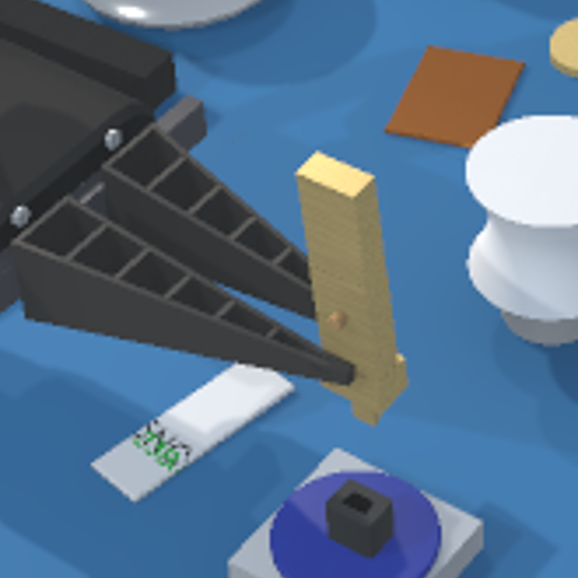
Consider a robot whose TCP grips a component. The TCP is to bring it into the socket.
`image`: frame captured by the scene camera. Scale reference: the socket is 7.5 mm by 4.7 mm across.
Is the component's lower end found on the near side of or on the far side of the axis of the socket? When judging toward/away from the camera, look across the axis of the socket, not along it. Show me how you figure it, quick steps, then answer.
Tip at (368, 416), socket at (358, 502)
Gap along the axis ≈ 25.2 mm
Pushed straight in, it lands at (373, 489)
Its miss has a component of 12.3 px to the far side
Scale that way ≈ 3.12 px/mm
Offset = 12.3 / 3.12 = 3.9 mm
=> Far side
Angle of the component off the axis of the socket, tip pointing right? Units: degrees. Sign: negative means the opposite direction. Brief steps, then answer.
Tip at (368, 416)
50 mm back along its center line: (347, 265)
If it were straight, that would be at (357, 261)
The difference has a component of 10.4 px left
At about 4.49 px/mm, that's 10.4 / 4.49 = 2.3 mm
Its rear end leans asin(2.3 / 50) = 3° that way, so its tip points right
=> 3
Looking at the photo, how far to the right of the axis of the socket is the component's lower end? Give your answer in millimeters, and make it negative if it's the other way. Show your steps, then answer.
Tip at (368, 416), socket at (358, 502)
Gap along the axis ≈ 25.2 mm
Pushed straight in, it lands at (373, 489)
Its miss has a component of 15.7 px right
Scale that way ≈ 4.15 px/mm
Offset = 15.7 / 4.15 = 3.8 mm
=> 3.8
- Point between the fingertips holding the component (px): (369, 357)
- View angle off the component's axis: 43 degrees
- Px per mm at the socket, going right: 4.2
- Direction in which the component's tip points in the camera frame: [0.11, 0.75, 0.65]
